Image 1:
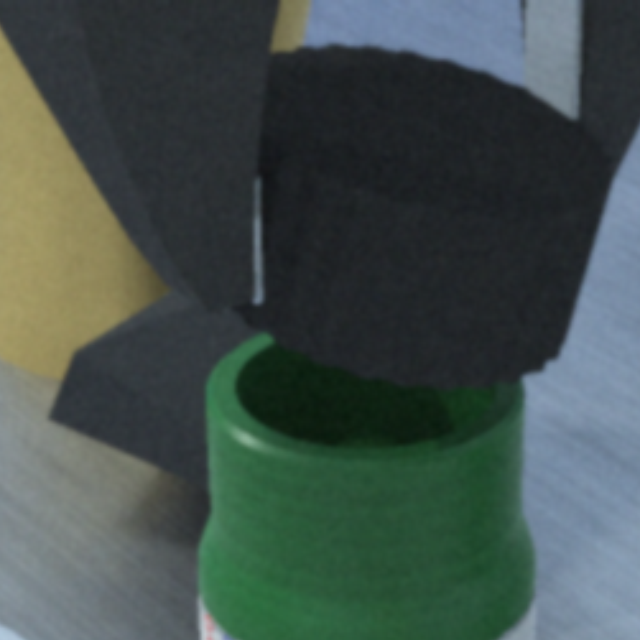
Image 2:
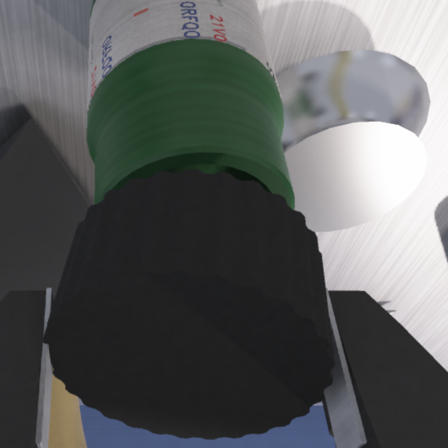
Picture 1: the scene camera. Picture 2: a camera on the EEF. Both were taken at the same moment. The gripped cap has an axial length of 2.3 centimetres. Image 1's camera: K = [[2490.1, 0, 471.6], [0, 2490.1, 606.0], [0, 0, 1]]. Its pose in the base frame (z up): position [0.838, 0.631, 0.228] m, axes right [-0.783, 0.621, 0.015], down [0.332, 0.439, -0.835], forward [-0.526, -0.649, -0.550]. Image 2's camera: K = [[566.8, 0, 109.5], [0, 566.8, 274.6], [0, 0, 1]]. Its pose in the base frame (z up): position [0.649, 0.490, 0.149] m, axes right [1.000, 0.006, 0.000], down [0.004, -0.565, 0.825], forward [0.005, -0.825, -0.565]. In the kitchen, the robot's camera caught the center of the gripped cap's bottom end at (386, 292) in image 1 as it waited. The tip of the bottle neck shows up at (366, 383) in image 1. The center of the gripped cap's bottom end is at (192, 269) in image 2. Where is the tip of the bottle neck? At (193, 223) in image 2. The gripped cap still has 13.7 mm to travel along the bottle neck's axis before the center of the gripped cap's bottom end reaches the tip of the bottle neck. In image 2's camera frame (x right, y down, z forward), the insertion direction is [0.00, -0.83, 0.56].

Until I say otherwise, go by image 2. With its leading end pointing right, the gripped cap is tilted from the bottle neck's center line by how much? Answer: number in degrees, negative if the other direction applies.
8.0
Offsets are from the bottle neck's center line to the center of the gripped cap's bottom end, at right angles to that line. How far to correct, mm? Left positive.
-1.1 mm
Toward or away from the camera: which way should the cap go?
Away from the camera
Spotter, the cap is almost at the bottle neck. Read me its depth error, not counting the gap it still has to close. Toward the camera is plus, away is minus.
+2.7 mm
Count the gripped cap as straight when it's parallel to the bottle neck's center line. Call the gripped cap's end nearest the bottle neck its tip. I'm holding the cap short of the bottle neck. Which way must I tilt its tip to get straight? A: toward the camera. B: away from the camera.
A
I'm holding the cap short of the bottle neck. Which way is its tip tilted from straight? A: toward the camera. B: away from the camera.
B
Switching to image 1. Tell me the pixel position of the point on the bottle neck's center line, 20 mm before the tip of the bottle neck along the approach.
(364, 244)
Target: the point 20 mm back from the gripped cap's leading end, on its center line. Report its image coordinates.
(422, 150)
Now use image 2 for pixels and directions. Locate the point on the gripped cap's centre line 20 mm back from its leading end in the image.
(183, 354)
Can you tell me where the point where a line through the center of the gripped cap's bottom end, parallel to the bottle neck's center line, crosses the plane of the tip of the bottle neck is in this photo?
(186, 215)
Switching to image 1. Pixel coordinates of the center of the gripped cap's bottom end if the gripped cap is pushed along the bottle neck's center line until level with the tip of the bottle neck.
(387, 387)
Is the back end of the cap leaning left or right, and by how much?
Right, 12.8°
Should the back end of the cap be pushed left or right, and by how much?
Left, 12.8°
